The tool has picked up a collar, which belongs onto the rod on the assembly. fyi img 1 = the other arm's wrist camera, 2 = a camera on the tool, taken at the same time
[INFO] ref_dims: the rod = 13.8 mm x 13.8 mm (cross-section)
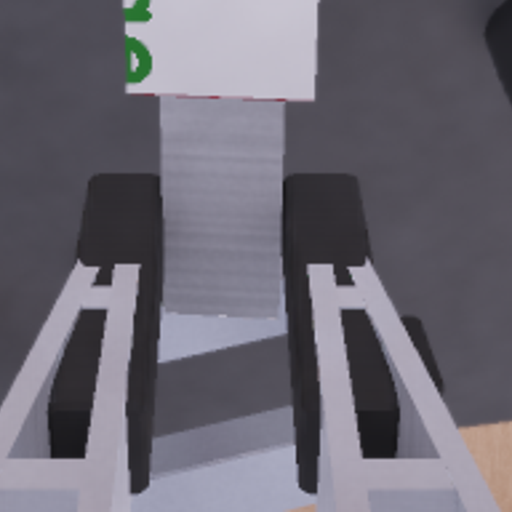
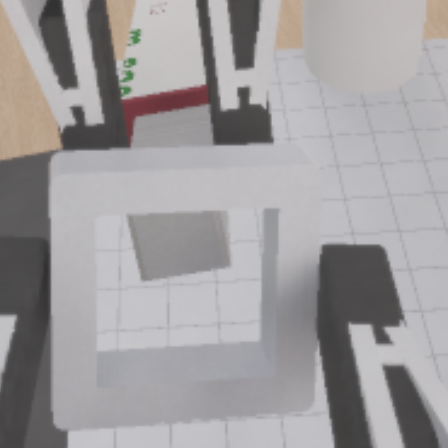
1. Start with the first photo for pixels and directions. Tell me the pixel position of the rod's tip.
(225, 282)
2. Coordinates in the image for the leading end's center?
(228, 350)
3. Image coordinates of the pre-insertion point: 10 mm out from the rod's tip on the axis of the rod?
(224, 345)
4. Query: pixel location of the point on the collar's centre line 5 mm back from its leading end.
(234, 383)
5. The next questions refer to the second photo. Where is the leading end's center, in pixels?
(178, 267)
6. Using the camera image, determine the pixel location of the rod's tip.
(177, 238)
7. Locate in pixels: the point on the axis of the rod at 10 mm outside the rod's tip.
(176, 276)
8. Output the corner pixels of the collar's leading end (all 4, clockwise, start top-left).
(49, 150), (305, 141), (297, 374), (52, 391)
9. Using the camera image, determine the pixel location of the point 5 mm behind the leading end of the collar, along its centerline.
(183, 284)
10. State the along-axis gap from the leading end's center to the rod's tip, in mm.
9.7 mm
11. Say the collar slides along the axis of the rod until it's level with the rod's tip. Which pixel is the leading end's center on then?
(179, 230)
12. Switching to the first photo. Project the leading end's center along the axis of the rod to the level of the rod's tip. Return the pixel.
(228, 289)
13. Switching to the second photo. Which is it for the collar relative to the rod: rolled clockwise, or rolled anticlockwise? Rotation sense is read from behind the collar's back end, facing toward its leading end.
Clockwise
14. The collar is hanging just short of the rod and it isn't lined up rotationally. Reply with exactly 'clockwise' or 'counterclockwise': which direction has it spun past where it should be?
clockwise
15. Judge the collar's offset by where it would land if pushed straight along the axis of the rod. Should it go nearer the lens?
No
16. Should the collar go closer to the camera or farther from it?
Farther
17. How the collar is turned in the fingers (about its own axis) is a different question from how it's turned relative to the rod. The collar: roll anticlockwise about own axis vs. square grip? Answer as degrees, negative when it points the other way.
0.5
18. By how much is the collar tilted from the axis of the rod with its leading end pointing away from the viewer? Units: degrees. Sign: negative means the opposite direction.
6.6
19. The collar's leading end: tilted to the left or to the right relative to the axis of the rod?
Left
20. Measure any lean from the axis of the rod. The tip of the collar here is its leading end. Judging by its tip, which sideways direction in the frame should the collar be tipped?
Right
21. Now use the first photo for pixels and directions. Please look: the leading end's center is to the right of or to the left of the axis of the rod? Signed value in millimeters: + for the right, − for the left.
0.5
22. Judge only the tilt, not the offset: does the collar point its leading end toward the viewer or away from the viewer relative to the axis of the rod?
Away
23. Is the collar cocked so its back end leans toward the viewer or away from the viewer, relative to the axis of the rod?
Toward
